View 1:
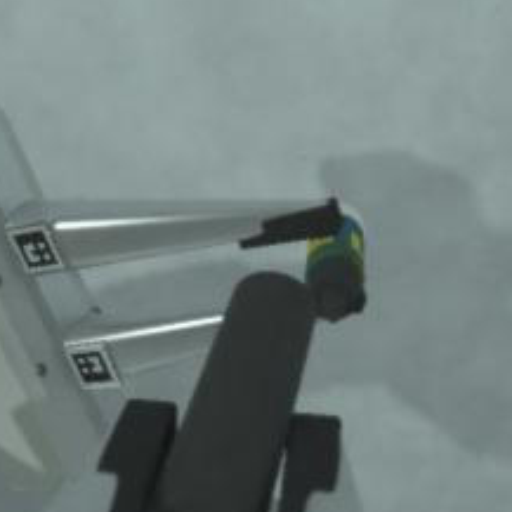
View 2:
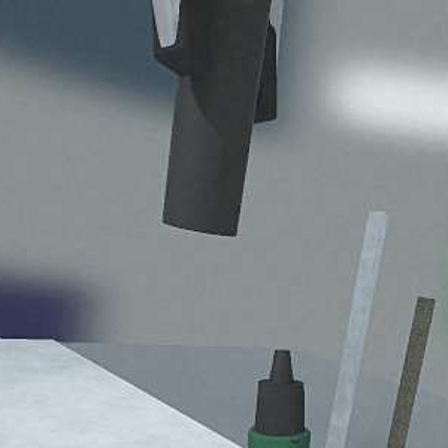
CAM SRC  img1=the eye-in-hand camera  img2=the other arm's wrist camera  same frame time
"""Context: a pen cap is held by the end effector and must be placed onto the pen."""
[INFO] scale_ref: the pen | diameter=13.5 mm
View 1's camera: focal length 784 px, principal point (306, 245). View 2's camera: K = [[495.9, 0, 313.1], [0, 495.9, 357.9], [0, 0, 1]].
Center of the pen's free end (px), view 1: (332, 316)
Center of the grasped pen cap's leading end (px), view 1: (274, 305)
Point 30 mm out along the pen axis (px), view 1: (329, 383)
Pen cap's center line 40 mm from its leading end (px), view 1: (226, 458)
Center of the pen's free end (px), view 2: (282, 350)
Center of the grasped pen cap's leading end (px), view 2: (200, 229)
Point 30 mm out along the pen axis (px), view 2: (286, 234)
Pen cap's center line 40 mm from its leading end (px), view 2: (223, 48)
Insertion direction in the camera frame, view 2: [-0.04, 0.99, 0.11]
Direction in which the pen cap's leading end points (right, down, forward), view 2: [-0.19, 0.94, 0.29]
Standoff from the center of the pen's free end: 30 mm
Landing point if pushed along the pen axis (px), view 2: (198, 348)
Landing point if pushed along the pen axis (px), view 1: (285, 247)
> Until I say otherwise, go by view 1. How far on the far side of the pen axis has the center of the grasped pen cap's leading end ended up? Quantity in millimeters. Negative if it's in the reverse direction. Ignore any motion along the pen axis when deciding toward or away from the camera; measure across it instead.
-17
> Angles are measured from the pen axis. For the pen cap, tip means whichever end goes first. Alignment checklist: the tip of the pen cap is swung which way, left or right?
right
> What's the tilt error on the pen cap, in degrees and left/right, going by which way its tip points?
5° right
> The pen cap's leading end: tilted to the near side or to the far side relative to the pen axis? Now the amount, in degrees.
Near side, 12°
